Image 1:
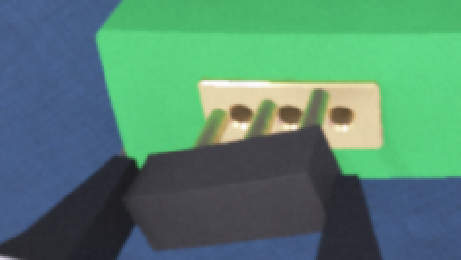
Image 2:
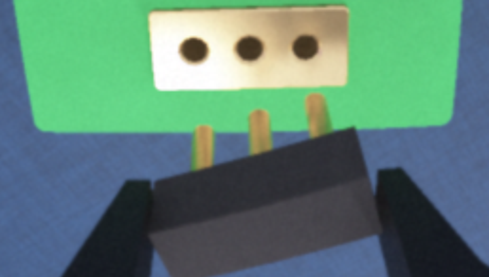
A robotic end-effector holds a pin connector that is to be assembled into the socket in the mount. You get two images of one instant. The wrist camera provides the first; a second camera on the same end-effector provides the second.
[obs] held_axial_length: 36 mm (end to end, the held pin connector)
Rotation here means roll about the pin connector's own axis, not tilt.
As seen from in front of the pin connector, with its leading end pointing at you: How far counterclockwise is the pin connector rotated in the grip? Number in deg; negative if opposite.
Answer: -16
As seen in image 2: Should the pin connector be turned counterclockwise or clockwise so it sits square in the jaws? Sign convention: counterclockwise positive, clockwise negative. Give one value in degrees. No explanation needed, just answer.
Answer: -16
